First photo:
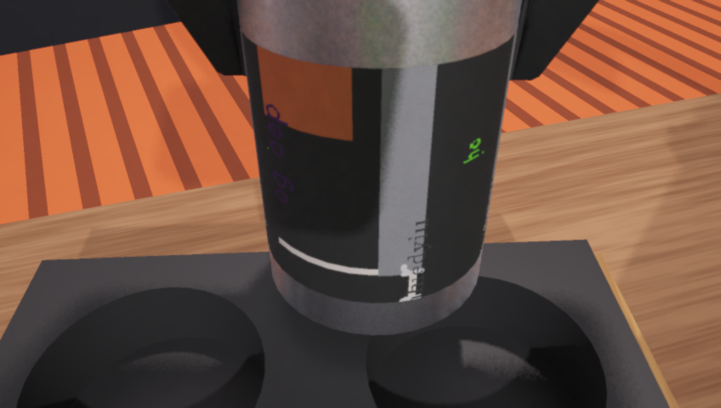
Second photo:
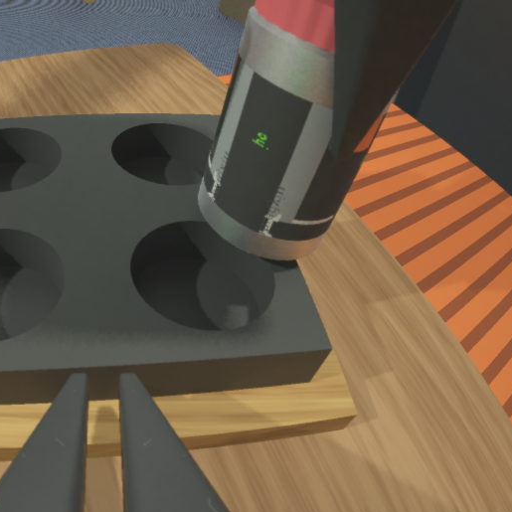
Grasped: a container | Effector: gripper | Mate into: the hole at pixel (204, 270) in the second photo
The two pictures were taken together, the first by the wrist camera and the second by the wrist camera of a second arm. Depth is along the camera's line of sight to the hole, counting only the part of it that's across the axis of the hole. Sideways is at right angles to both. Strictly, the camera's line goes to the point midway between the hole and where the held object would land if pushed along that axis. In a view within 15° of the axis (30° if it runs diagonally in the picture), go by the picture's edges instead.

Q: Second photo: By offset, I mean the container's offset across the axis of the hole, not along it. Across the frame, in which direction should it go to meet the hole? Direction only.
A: left
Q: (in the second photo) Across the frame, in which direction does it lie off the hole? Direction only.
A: right
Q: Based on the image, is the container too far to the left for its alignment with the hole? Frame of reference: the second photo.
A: No
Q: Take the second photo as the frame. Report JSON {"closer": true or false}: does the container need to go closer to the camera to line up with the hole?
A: {"closer": true}
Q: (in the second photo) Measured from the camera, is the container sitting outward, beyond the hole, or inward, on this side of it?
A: Outward
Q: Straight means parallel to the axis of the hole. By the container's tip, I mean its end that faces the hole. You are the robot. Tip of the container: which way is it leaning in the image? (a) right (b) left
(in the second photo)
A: b
